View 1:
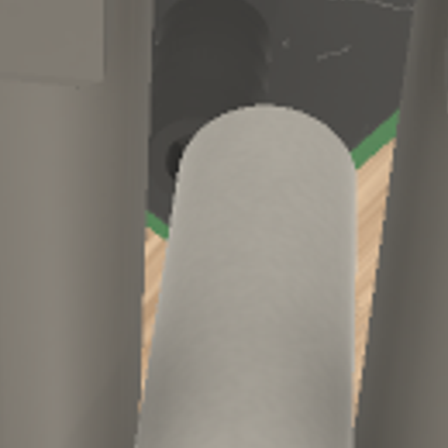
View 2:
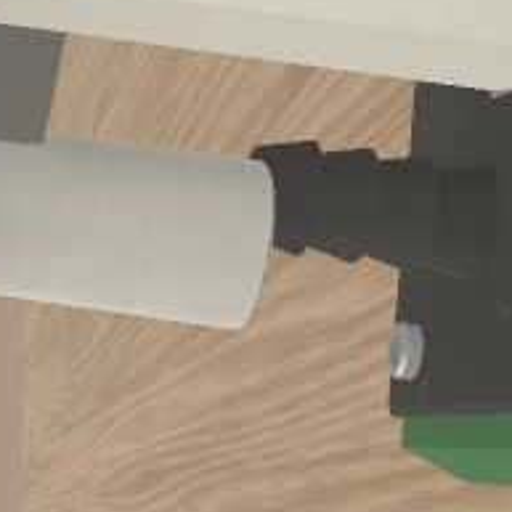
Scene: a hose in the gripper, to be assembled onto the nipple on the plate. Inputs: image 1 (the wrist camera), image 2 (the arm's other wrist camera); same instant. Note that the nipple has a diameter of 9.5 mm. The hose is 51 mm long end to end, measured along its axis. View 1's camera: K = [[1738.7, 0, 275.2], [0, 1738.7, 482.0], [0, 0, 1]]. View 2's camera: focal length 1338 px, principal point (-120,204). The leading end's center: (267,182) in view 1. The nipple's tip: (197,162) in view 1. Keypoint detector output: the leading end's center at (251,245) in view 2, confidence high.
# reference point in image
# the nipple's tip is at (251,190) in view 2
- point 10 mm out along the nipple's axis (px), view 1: (186,239)
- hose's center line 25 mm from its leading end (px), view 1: (249,395)
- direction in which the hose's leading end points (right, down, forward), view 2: [0.99, 0.14, -0.04]
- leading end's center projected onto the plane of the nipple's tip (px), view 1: (267,181)
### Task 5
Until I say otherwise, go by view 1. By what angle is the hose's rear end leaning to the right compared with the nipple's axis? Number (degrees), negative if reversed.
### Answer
0
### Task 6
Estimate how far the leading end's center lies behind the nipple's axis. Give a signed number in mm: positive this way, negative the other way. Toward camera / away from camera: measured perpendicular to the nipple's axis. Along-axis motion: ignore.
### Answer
1
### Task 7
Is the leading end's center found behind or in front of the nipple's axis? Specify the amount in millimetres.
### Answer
behind, 1 mm
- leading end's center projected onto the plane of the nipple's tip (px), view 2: (253,245)
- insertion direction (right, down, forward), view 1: [0.04, -0.67, 0.74]
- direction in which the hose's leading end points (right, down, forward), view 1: [0.04, -0.67, 0.74]
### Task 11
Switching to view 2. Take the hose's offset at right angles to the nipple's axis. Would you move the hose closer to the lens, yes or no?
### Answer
No
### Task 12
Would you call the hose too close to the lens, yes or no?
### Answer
Yes
